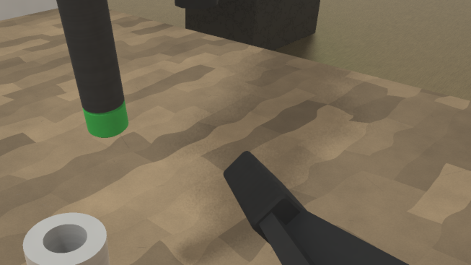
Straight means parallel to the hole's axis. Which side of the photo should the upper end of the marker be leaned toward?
The right.
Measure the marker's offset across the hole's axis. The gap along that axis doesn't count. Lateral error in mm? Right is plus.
20.6 mm
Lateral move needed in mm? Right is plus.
-20.6 mm
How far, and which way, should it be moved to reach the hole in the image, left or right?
20.6 mm left
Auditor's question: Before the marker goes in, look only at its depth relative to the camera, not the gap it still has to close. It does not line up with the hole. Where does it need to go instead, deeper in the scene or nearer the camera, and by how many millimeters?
Nearer the camera, 23.2 mm
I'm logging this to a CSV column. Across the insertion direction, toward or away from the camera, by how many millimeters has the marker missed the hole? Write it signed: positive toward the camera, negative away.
-23.2
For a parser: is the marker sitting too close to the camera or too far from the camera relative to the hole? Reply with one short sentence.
It is too far from the camera.
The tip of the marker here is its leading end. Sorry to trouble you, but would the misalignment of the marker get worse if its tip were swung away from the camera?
Yes
